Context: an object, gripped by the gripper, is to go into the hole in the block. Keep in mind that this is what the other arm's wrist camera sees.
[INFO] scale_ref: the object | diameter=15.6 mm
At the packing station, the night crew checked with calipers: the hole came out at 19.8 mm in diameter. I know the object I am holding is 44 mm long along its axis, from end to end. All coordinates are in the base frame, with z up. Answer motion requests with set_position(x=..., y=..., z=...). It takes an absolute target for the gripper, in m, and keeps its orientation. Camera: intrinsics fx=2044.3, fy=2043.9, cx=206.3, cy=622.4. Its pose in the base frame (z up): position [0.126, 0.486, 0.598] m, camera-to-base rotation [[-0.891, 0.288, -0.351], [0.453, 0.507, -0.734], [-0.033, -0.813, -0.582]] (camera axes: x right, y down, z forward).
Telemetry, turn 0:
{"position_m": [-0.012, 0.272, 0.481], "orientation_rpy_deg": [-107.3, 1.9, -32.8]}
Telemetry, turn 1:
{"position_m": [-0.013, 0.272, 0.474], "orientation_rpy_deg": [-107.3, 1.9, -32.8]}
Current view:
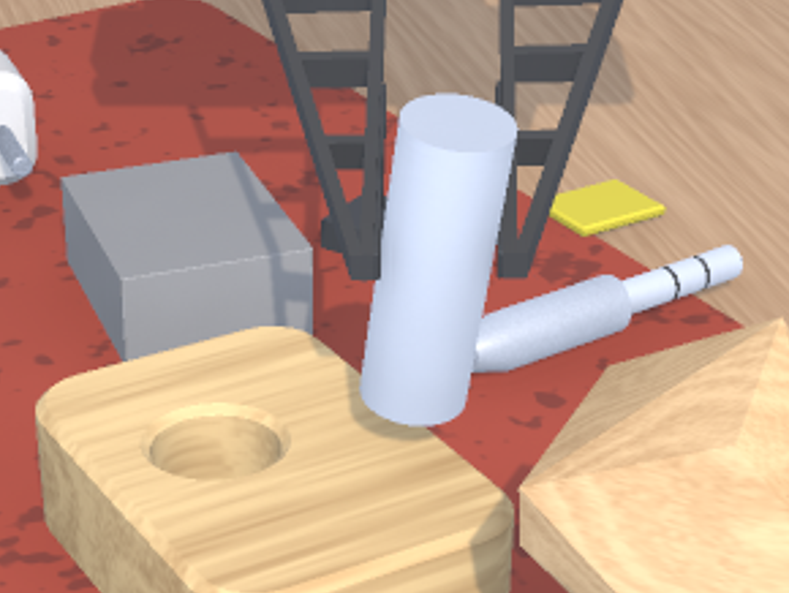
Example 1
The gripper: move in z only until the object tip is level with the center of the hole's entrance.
set_position(x=-0.013, y=0.272, z=0.466)

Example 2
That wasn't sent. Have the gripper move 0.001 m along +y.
set_position(x=-0.013, y=0.273, z=0.474)
